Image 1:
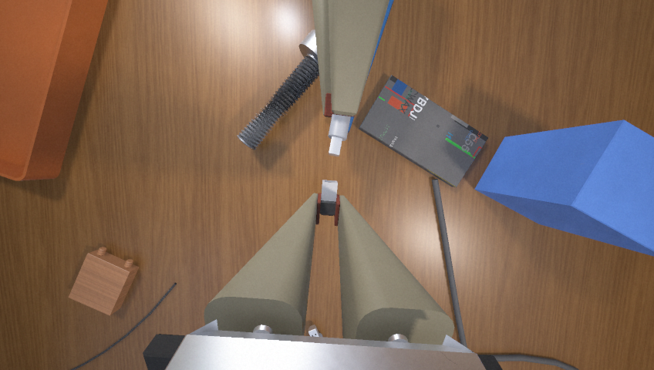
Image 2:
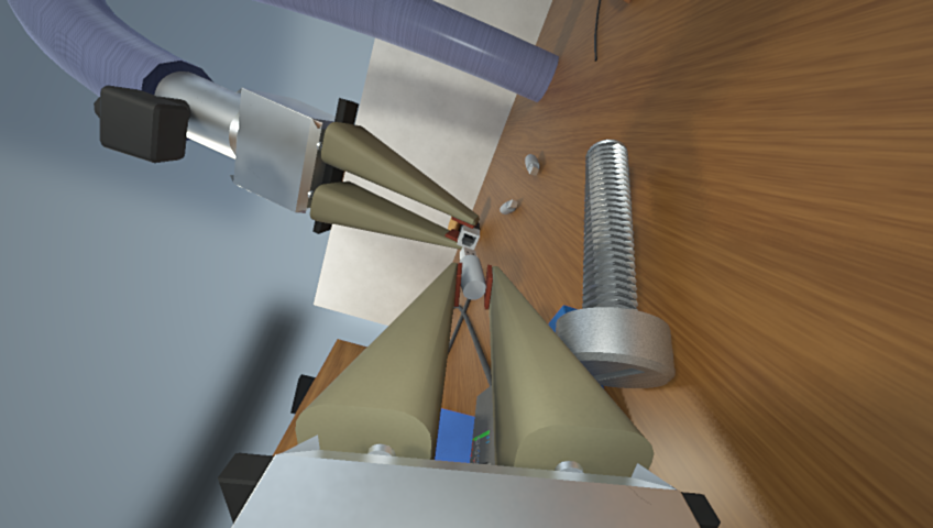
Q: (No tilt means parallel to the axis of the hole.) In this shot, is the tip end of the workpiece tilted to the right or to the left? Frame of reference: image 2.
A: It's tilted to the left.
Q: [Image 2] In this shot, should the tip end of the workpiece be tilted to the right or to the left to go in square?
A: It should be tilted to the right.
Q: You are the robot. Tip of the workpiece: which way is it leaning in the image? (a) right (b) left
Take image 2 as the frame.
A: b
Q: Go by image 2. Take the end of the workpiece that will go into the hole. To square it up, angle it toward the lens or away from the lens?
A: Away from the lens
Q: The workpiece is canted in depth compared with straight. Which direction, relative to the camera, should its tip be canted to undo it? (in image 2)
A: Away from the camera
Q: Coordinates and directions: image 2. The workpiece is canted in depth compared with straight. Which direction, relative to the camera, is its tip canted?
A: Toward the camera
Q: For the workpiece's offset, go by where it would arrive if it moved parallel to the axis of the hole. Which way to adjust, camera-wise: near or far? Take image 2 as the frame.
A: Near.
